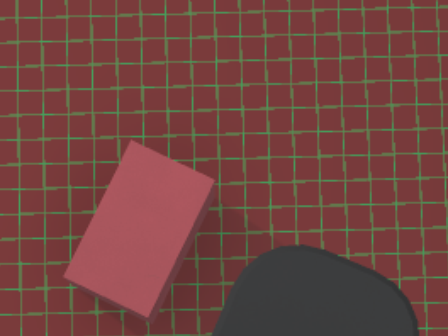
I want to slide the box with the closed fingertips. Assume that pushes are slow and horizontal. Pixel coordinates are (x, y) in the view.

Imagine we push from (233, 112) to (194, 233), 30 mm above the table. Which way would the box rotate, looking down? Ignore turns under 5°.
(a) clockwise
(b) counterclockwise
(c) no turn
a
